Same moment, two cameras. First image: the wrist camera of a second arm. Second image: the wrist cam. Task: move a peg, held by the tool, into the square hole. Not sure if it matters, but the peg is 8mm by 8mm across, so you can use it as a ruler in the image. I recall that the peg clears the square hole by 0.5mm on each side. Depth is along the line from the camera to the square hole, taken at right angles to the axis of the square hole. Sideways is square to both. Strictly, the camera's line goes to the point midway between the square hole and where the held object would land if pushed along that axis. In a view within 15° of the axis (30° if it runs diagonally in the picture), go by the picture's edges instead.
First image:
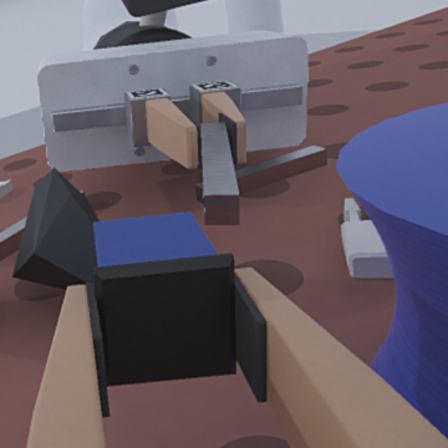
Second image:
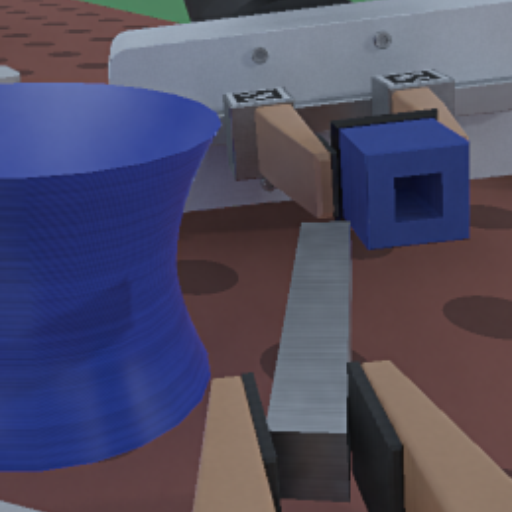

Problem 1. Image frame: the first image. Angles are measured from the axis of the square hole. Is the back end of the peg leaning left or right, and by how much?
Right, 13°

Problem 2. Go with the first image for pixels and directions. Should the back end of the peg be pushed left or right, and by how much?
Left, 13°

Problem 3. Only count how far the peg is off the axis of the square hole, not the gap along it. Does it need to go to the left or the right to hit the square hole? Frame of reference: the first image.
left

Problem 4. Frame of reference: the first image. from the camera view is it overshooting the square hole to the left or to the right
to the right

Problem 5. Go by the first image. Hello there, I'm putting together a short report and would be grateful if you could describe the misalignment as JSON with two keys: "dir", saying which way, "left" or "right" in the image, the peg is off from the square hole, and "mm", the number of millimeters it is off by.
{"dir": "right", "mm": 20.2}
